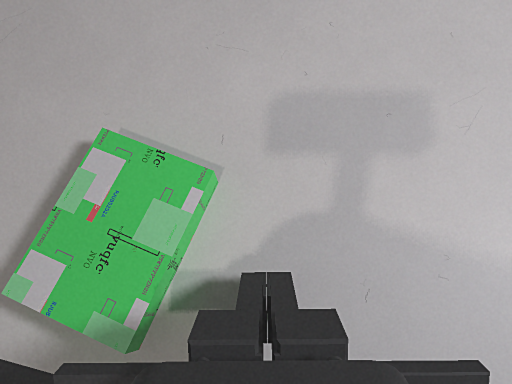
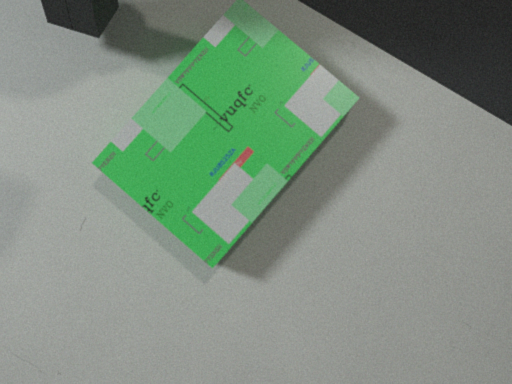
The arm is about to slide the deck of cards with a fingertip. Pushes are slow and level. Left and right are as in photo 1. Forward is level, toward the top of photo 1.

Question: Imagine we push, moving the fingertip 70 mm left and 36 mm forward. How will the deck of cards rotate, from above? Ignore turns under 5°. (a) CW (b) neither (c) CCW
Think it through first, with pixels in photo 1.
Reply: The push goes from (266, 292) to (121, 215).
In photo 1, it goes mostly left.
The center of mass is at (119, 233).
The push's line passes above the center of mass.
Pushing left, above the center of mass, turns it counterclockwise.
Answer: c
